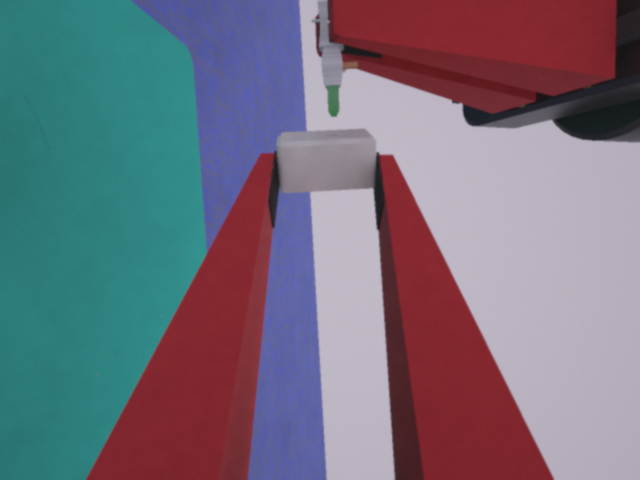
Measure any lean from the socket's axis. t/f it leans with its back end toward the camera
false

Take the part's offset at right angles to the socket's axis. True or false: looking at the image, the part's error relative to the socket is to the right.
True
